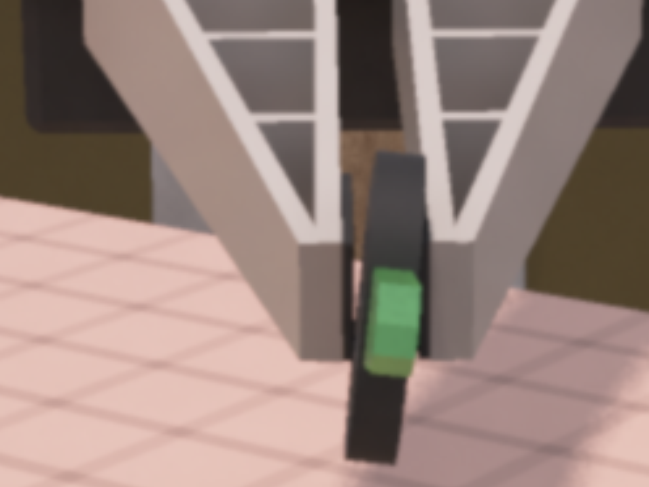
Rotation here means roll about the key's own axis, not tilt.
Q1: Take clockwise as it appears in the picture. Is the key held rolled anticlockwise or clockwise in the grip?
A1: clockwise

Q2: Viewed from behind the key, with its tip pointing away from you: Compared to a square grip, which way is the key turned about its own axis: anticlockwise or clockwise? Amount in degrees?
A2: anticlockwise, 7°

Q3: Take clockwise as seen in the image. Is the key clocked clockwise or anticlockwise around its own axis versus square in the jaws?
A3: clockwise
